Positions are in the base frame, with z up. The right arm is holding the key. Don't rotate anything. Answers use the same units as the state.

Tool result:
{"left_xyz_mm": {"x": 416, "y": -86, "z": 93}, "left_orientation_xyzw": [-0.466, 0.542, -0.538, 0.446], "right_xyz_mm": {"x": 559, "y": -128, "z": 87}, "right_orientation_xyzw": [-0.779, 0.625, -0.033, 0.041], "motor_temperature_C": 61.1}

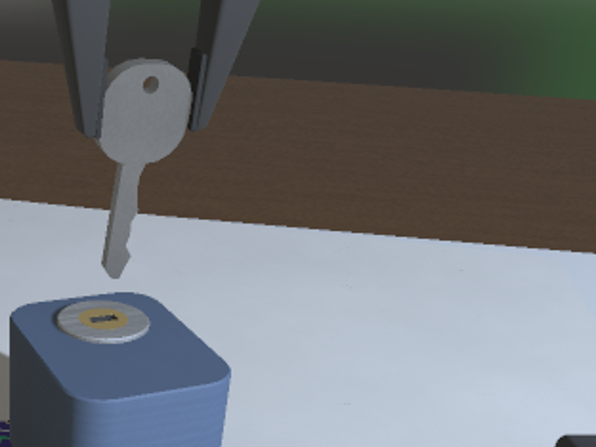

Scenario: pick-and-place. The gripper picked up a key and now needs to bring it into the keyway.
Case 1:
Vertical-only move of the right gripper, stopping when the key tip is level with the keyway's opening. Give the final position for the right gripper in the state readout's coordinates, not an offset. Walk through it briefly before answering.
Now at {"x": 559, "y": -128, "z": 87}
Move by {"x": 0, "y": 0, "z": -10}
x: 559 + 0 = 559
y: -128 + 0 = -128
z: 87 - 10 = 77
=> {"x": 559, "y": -128, "z": 77}
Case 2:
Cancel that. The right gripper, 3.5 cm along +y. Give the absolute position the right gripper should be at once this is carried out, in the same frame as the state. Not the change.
{"x": 559, "y": -93, "z": 87}
